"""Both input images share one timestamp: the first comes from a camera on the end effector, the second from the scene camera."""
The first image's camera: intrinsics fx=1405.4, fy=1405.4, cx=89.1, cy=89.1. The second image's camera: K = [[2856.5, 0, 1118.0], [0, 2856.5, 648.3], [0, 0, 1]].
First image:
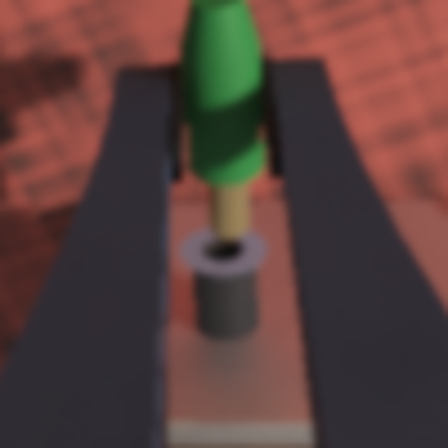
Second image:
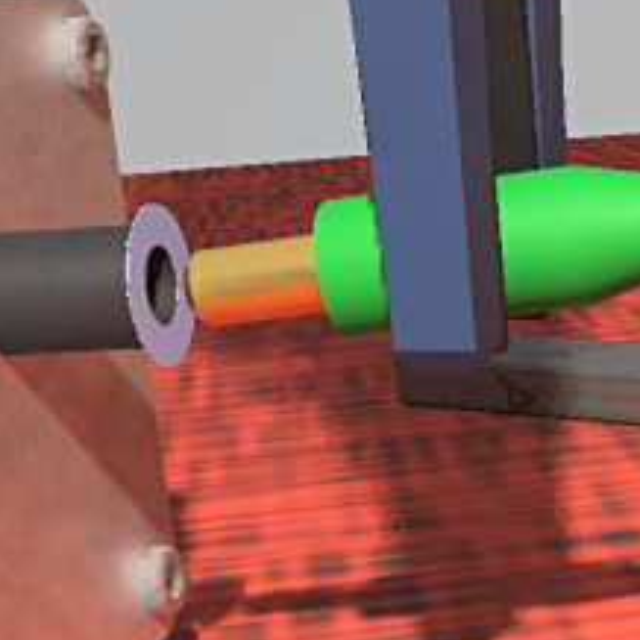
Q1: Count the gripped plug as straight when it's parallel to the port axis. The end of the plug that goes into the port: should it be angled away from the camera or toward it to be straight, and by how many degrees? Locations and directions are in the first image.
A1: Toward the camera, 5°
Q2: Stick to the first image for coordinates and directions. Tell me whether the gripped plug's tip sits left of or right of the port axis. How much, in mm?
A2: right, 1.0 mm
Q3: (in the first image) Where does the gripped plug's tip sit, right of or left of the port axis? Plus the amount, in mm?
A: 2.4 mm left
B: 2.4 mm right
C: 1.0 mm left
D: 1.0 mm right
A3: D
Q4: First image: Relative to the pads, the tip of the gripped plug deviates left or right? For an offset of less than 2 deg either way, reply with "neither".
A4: neither
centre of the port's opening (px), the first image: (223, 249)
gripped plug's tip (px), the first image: (229, 230)
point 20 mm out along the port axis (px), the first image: (215, 120)
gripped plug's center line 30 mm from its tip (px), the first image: (218, 39)
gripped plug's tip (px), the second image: (195, 290)
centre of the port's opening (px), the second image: (161, 285)
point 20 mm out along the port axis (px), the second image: (430, 272)
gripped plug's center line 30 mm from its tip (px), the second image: (596, 233)
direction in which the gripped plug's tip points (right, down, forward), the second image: [-0.99, 0.12, 0.10]
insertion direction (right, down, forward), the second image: [-1.00, 0.04, 0.08]
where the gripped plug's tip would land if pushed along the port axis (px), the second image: (156, 292)
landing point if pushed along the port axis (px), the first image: (230, 248)
